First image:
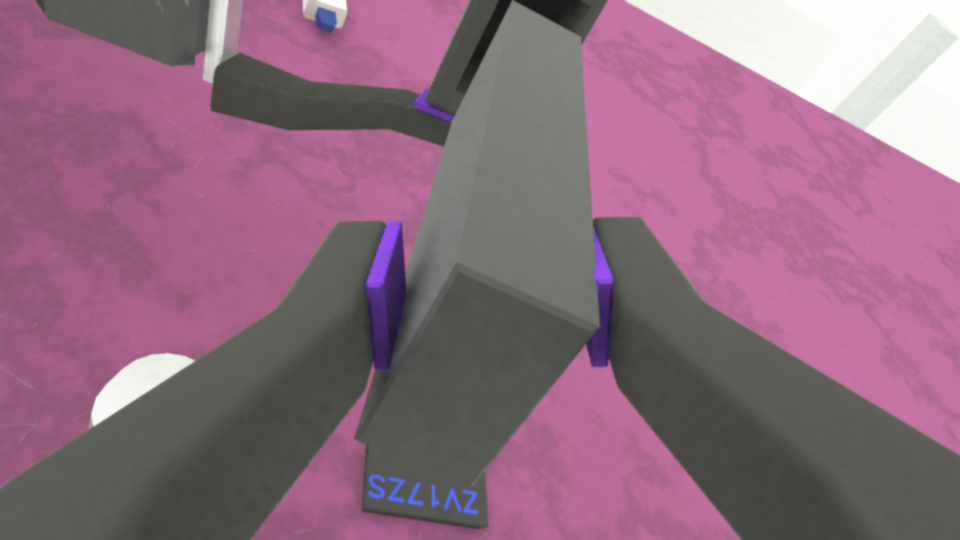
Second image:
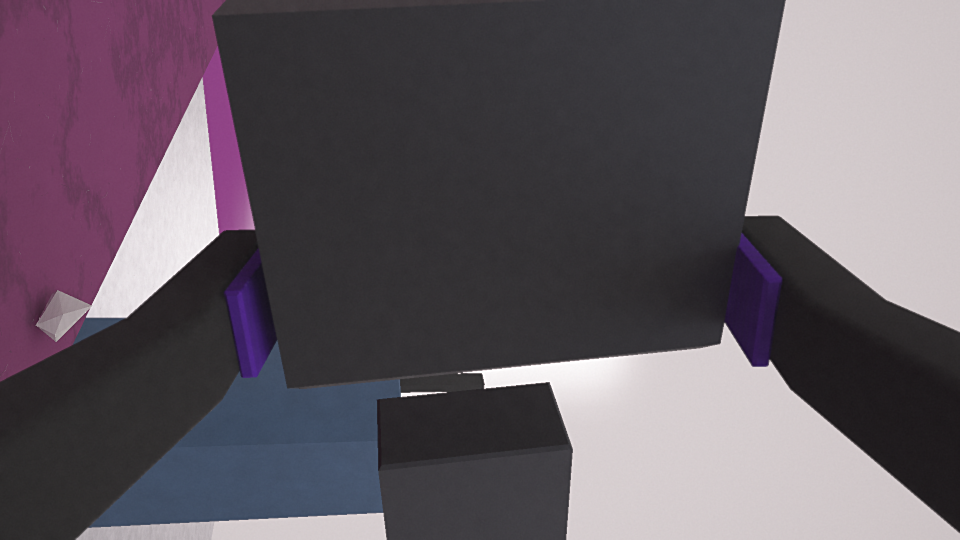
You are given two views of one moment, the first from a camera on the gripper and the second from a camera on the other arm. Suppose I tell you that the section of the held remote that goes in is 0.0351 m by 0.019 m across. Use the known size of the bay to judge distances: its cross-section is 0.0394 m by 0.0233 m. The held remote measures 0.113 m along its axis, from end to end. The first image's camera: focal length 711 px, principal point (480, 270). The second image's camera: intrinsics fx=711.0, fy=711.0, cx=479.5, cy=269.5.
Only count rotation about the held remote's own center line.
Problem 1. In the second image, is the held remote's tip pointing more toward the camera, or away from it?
Toward

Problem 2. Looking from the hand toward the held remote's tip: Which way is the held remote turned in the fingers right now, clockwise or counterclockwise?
Clockwise
